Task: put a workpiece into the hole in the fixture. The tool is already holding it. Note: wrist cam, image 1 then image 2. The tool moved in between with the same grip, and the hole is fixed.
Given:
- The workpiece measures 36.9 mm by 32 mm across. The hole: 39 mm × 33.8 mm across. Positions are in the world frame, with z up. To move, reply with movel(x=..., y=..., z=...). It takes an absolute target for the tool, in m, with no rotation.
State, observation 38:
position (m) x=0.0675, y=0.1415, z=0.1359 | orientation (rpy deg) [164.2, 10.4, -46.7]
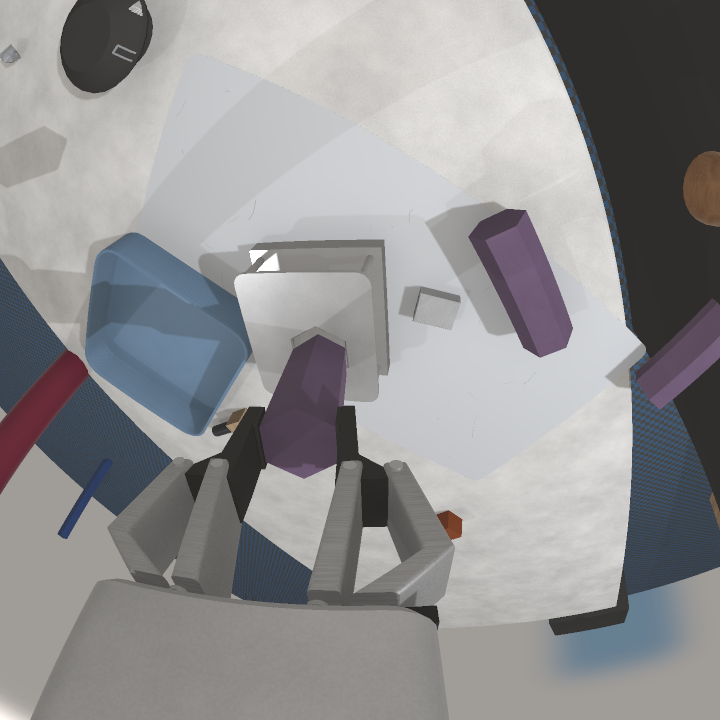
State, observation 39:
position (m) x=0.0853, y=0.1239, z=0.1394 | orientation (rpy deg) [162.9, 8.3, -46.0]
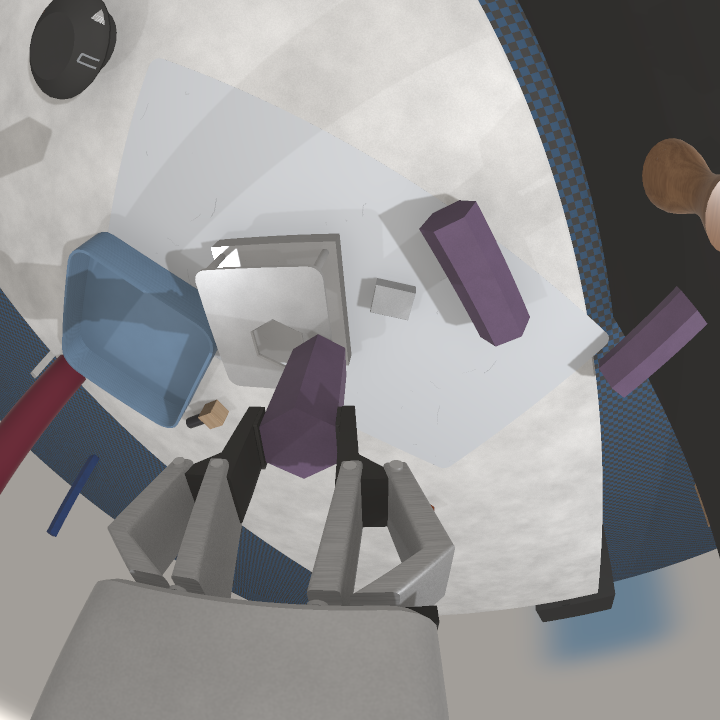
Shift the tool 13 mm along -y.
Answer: movel(x=0.0853, y=0.1109, z=0.1394)
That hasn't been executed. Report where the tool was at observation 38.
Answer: x=0.0675, y=0.1415, z=0.1359
